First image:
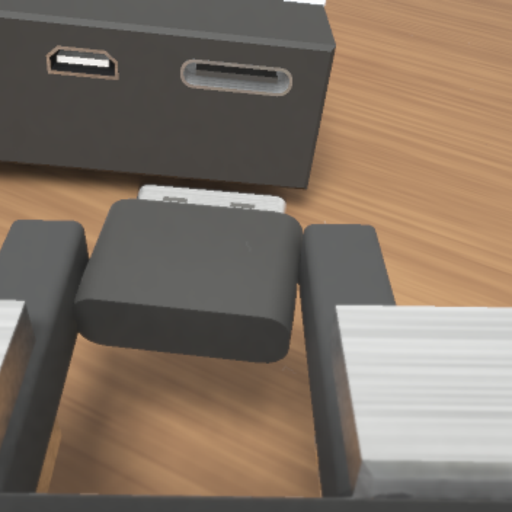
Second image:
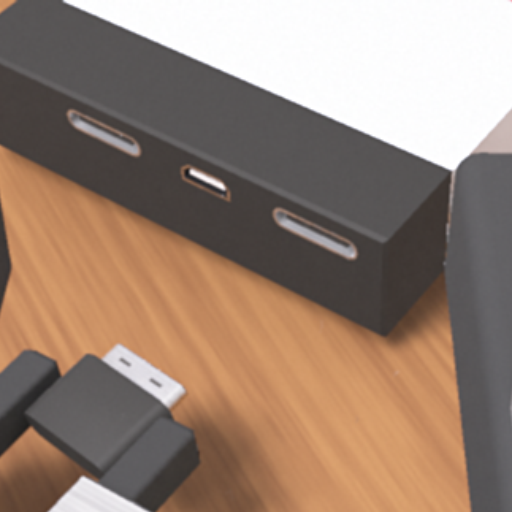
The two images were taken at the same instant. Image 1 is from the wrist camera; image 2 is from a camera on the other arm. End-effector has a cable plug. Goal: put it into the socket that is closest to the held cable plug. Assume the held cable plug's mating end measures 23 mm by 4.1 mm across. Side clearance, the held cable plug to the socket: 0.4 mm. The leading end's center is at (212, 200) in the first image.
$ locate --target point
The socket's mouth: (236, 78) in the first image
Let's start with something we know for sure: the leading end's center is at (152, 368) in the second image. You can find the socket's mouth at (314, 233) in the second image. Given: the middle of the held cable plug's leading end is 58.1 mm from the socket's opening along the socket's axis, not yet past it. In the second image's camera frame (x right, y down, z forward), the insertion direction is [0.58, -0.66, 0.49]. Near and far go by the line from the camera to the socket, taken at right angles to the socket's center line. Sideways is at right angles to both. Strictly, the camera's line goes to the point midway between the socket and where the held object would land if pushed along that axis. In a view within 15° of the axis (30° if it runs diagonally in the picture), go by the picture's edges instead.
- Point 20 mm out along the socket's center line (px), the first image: (236, 116)
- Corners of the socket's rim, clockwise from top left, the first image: (184, 61), (290, 72), (286, 94), (183, 83)
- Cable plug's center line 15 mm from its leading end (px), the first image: (195, 268)
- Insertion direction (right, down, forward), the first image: [0.01, -0.69, 0.72]
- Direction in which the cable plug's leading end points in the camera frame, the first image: [0.14, -0.77, 0.62]
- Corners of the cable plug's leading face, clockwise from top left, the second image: (116, 340), (184, 386), (189, 397), (121, 351)
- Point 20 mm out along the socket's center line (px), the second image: (267, 282)
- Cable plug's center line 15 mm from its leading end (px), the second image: (105, 413)
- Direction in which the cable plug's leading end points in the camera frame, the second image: [0.66, -0.68, 0.32]
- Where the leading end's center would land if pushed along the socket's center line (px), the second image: (301, 217)
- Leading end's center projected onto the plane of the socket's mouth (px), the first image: (219, 61)
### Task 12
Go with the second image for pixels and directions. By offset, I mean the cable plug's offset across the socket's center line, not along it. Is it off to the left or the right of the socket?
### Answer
left
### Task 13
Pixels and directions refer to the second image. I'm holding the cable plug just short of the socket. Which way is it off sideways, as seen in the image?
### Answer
Left.
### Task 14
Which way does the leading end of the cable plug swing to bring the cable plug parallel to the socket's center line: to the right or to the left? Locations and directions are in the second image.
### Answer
Left
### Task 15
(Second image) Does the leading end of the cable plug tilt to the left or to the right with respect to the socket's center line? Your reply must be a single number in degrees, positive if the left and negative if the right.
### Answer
-1.6
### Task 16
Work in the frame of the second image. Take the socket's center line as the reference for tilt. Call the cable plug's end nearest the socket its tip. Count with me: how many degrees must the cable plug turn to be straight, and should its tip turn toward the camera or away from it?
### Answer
10.4 degrees, away from the camera.
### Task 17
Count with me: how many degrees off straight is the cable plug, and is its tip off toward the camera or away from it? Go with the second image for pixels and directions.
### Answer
10.4 degrees, toward the camera.
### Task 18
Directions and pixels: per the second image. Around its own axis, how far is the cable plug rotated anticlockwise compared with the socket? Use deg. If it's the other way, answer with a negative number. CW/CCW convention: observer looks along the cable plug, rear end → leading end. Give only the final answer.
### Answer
4.9
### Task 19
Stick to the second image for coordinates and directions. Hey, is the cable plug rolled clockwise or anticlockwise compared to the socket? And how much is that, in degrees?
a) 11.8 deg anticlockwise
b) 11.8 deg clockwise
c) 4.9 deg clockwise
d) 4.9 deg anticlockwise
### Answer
d
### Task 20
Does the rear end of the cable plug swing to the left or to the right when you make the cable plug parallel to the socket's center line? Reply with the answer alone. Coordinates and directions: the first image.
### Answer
Right
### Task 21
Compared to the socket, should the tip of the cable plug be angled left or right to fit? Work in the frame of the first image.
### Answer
Left.
